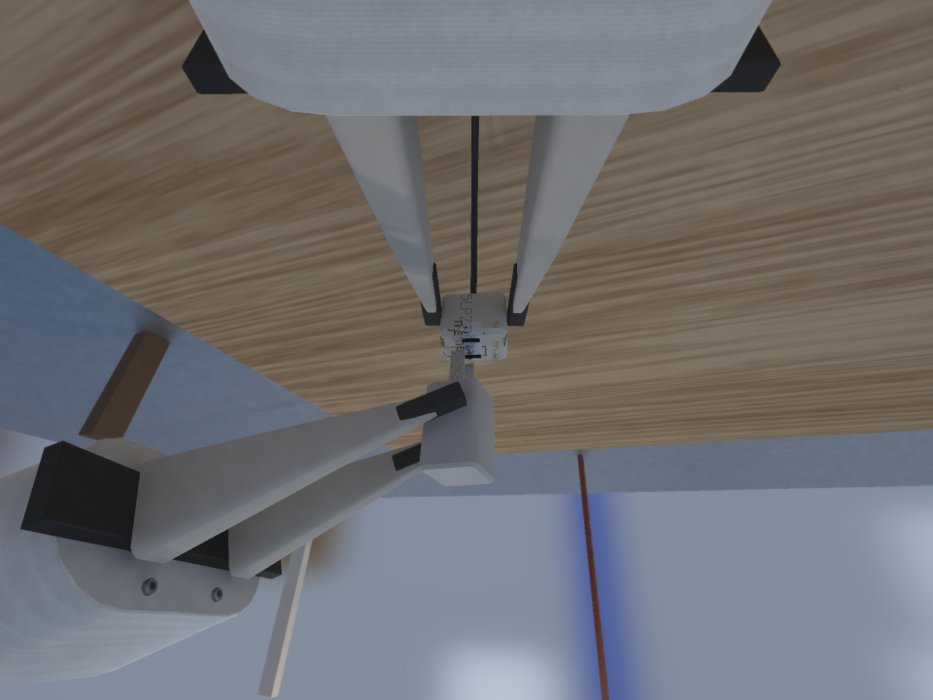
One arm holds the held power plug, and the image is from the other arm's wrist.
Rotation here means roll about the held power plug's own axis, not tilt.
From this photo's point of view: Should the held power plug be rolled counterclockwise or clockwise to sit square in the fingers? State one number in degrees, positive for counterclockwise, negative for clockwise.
-13
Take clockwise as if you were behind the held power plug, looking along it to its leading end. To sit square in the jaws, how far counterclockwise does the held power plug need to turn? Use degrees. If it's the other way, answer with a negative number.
-13
